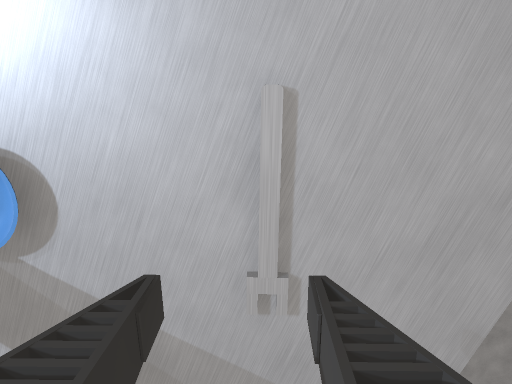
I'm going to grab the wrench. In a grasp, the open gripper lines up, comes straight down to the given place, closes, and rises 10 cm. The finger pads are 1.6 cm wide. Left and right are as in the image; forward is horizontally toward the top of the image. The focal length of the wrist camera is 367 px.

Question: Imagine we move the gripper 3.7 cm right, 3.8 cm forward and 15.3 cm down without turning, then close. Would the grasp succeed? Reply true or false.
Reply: false

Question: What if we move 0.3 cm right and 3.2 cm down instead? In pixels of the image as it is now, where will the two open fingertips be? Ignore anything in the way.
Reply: (191, 252) and (307, 252)

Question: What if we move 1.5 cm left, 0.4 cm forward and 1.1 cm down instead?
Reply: (129, 268) and (262, 268)

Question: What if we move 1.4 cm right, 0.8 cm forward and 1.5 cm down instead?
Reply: (211, 253) and (343, 253)

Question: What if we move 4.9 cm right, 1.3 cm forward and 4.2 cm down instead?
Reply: (301, 214) and (414, 215)

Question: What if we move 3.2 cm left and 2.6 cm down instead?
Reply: (100, 257) and (219, 258)

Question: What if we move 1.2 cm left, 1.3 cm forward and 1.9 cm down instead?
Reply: (140, 235) and (270, 236)
